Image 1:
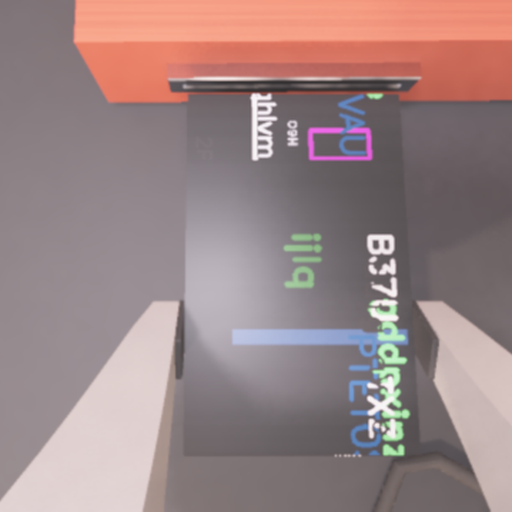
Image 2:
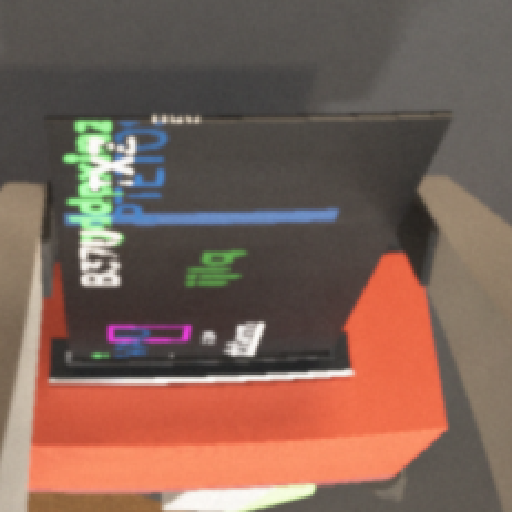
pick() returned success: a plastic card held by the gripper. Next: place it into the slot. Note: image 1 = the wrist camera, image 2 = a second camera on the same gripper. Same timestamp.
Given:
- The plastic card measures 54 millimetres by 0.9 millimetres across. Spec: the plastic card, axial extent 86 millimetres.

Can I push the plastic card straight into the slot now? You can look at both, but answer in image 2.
Yes. It's lined up and straight, so guide it straight in.
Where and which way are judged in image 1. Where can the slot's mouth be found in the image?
(292, 86)
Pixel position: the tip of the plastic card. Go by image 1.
(293, 94)
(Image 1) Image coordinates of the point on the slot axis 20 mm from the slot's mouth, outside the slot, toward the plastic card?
(294, 162)
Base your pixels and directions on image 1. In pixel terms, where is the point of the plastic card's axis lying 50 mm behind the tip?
(297, 294)
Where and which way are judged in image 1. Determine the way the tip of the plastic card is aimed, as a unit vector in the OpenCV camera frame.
[0.00, -0.98, 0.19]
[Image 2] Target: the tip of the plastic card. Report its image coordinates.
(202, 353)
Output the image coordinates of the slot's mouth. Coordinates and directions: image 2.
(202, 357)
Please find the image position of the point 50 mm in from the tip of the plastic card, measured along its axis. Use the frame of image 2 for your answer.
(227, 245)
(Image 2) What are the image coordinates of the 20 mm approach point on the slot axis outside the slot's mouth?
(210, 322)
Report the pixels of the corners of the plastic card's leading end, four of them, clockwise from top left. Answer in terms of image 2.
(76, 352), (324, 347), (324, 350), (76, 356)
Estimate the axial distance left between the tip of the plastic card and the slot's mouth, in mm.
2.2 mm
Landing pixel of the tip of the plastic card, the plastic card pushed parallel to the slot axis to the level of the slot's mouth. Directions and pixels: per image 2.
(201, 357)
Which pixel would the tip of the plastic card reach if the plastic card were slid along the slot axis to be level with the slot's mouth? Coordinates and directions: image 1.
(292, 86)
